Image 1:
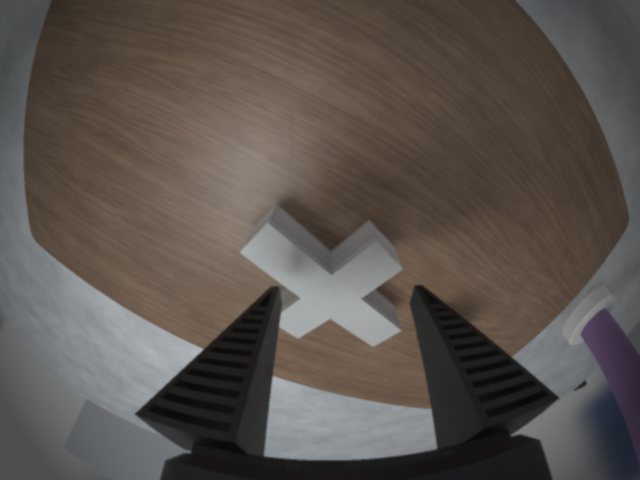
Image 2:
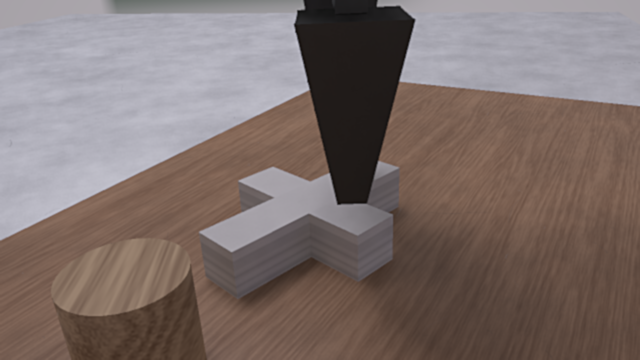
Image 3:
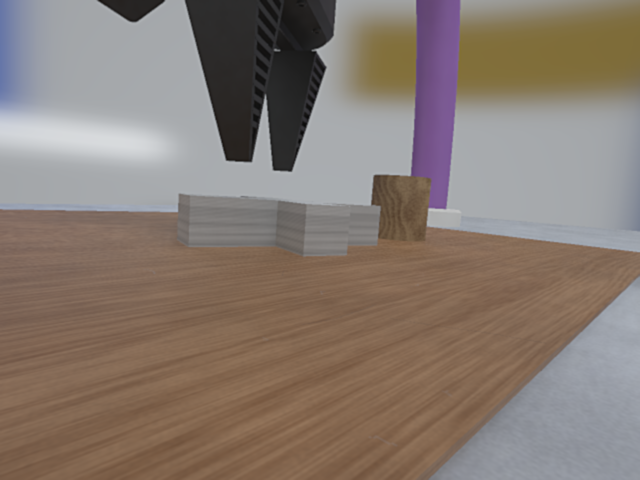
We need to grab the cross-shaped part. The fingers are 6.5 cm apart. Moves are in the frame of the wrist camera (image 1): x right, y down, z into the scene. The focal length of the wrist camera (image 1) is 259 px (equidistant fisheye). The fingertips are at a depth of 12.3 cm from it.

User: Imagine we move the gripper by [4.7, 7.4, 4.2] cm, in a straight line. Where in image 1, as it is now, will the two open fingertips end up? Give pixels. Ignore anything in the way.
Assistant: [359, 380] and [442, 372]

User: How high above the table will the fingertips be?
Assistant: 4.2 cm

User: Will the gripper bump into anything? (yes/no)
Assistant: yes
